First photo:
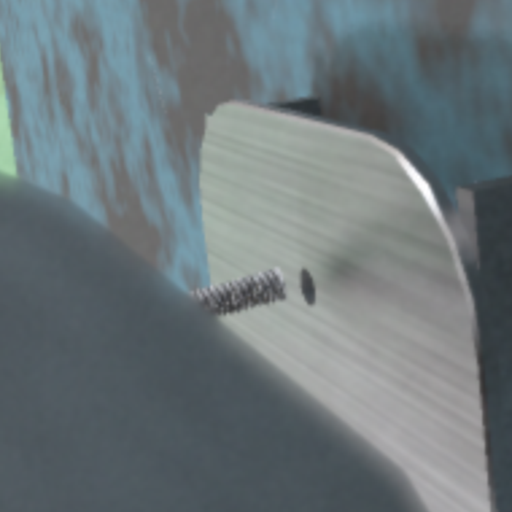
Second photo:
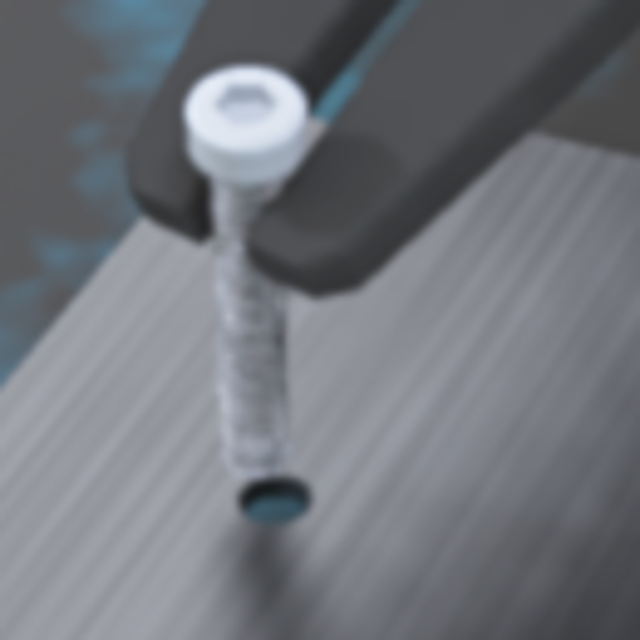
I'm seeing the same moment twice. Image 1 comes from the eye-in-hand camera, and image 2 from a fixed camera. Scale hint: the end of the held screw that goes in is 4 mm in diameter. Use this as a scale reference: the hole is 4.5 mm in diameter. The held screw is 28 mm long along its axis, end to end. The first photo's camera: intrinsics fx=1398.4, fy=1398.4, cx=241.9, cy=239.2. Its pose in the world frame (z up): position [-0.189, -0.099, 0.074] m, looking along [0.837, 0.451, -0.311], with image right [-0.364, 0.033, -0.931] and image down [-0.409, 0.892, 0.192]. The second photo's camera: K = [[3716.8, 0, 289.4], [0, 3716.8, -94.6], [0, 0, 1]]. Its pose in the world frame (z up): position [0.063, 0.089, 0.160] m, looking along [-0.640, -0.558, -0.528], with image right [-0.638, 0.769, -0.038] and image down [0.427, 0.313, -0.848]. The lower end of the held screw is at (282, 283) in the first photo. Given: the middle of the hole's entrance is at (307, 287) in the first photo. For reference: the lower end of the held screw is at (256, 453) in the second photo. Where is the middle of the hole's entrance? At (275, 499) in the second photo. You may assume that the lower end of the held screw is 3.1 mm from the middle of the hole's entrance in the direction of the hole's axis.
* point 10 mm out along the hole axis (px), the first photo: (226, 305)
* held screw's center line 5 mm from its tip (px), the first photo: (240, 294)
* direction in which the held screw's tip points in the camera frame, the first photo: [0.95, -0.25, 0.16]
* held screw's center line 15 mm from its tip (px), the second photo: (251, 273)
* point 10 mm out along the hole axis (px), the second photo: (268, 364)
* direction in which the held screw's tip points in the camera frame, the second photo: [0.01, 0.75, 0.66]
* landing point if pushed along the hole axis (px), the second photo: (258, 493)
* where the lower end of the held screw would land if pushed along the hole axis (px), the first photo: (306, 278)

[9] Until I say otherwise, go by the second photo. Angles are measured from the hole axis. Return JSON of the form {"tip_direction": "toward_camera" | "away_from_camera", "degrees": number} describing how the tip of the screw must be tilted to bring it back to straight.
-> {"tip_direction": "toward_camera", "degrees": 9}

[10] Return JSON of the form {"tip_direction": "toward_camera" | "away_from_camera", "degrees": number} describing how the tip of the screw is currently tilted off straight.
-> {"tip_direction": "away_from_camera", "degrees": 9}

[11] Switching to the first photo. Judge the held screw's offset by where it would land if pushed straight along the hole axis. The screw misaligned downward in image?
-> No

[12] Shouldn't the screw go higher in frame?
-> No
